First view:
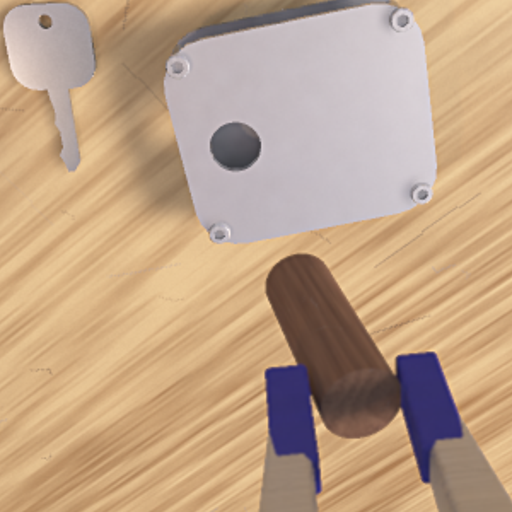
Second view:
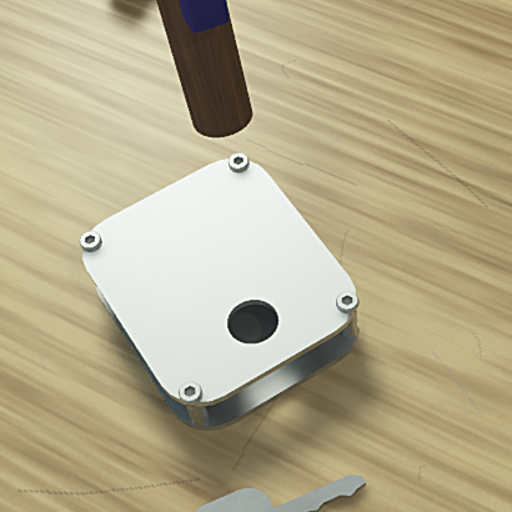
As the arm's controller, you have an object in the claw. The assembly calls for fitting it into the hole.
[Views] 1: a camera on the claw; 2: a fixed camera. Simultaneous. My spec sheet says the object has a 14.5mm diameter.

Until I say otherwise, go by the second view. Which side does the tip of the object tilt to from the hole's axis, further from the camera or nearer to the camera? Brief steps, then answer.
If it were straight, the object would be seen about 42° from end-on
It's seen about 52° from end-on
Its back end leans 52 - 42 = 10° further from the camera, so its tip points nearer to the camera
=> nearer

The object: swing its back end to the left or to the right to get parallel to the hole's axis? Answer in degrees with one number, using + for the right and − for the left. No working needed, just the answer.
2

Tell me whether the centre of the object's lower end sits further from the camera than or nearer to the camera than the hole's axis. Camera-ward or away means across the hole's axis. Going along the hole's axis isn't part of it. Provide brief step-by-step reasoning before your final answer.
The second view: tip at (222, 117), hole at (252, 321)
The first view: tip at (297, 283), hole at (235, 147)
Let g be the gap along the axis, d the offset away from the second view's camera, and s the offset to the right in the second view
s ≈ 4.3 mm
In the second view it looks 48.5 mm out along the axis: 0.53 g + 0.85 d - 0.01 s = 48.5
In the first view it looks 12.7 mm across the axis (right is positive): 0.99 d - 0.15 s = 12.7
Solving: g = 70.0 mm, d = 13.5 mm
=> further
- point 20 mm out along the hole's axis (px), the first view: (236, 172)
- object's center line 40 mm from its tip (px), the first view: (357, 394)
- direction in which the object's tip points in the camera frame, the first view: [-0.22, -0.44, 0.87]
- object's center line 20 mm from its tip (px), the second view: (203, 46)
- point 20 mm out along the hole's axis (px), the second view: (243, 283)
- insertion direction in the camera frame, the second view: [0.06, 0.47, 0.88]
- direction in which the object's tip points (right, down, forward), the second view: [0.13, 0.60, 0.79]
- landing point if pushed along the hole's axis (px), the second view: (258, 280)
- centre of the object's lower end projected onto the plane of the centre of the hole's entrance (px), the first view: (279, 166)

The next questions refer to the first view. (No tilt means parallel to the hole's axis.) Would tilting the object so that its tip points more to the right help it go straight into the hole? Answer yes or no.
yes

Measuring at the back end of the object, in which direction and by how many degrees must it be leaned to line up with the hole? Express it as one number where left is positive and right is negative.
+10°
